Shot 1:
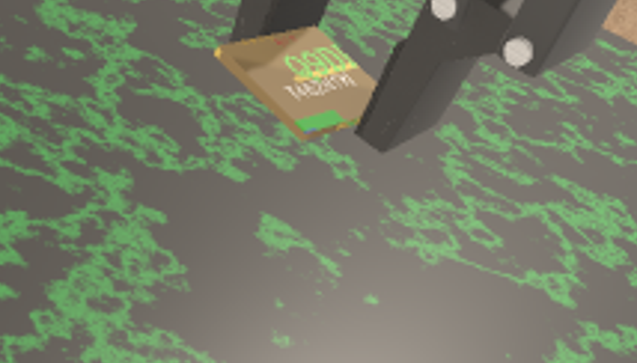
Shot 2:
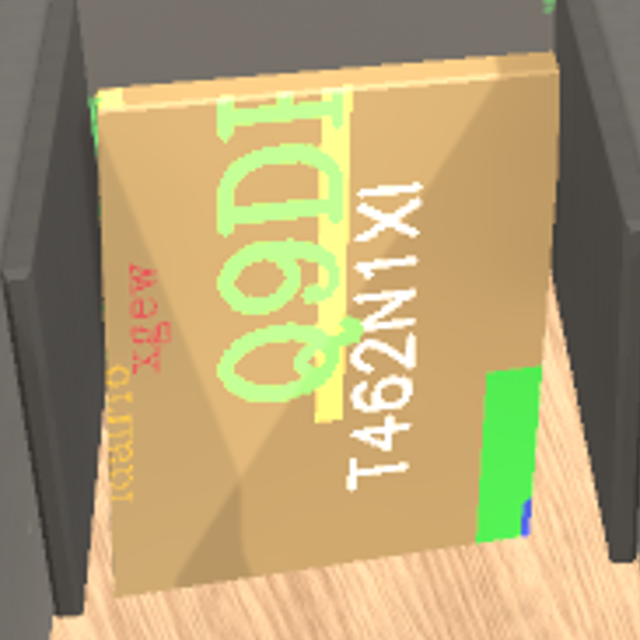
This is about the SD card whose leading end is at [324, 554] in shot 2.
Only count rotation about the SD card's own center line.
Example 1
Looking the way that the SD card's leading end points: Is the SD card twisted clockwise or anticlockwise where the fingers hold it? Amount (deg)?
anticlockwise, 7 degrees

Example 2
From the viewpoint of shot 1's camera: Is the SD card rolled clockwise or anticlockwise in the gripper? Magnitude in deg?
clockwise, 7 degrees

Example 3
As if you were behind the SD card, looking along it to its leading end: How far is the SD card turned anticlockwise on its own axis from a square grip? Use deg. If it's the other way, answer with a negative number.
7

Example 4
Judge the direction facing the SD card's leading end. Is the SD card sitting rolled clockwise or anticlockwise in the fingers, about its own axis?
clockwise
